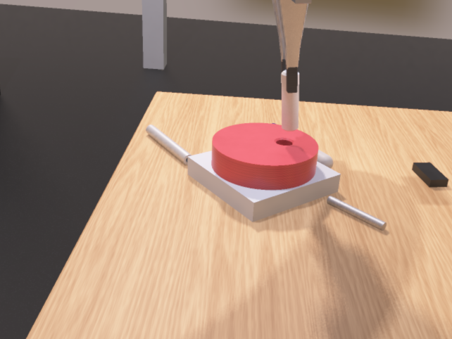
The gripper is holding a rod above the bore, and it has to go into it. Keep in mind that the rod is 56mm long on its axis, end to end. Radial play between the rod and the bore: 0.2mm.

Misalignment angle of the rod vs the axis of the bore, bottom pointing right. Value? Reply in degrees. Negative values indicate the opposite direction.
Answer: 5

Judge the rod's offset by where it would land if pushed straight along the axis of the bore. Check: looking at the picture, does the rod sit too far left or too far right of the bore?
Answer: Too far right

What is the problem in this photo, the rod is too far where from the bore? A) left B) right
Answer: B

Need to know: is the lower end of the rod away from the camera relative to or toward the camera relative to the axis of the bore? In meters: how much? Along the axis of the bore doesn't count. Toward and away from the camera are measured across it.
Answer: Can't tell exactly from this view: probably between 0.0060 m toward and 0.0050 m away. I'd look again from closer, or from another side.

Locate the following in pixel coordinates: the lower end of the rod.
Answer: (289, 129)

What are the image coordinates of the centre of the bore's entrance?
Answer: (284, 141)

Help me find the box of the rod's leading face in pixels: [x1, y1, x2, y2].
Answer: [283, 126, 296, 131]

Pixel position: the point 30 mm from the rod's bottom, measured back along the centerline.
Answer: (290, 98)

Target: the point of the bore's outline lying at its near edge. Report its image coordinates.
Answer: (284, 144)

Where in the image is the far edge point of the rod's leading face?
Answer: (290, 126)

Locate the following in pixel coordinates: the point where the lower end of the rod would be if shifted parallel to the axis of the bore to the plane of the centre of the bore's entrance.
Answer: (288, 143)

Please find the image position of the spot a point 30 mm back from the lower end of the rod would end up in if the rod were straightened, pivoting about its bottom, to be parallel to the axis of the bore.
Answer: (293, 98)
